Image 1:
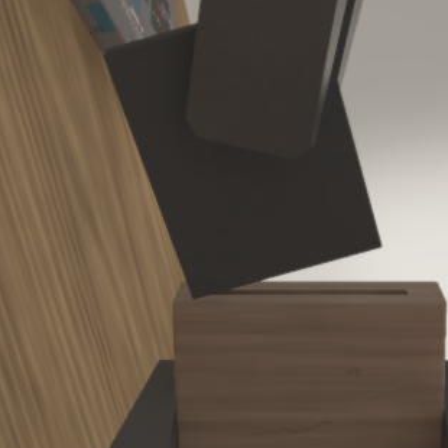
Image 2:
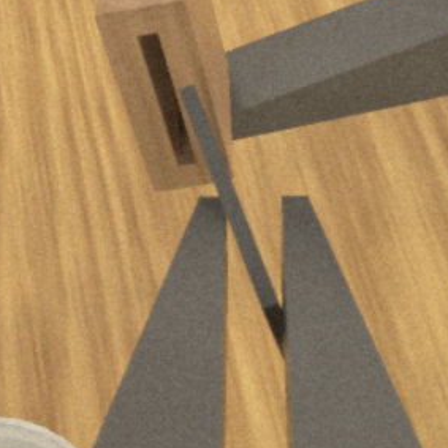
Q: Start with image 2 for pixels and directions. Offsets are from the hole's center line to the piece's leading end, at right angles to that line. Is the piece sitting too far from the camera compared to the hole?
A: Yes

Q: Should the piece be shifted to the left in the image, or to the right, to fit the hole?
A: It should be shifted to the left.

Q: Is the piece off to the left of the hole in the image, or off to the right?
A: It's off to the right.

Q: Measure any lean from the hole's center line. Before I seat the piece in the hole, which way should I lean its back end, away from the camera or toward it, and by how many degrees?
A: Toward the camera, by 12 degrees.

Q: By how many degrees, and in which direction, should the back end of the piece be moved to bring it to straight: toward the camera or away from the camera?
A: 12°, toward the camera

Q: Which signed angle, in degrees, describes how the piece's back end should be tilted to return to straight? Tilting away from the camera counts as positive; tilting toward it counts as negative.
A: -12°

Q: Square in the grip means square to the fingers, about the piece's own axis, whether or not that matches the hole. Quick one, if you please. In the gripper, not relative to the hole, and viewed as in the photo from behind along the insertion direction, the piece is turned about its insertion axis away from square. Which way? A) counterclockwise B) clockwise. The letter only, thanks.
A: A

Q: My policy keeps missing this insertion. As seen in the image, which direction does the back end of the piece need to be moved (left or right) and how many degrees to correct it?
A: Left, 17 degrees

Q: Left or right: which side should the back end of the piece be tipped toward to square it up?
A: Left

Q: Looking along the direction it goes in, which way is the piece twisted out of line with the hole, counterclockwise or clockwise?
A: It's twisted 2° counterclockwise out of line.

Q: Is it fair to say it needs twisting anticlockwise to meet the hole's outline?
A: No

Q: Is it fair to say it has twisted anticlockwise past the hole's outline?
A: Yes
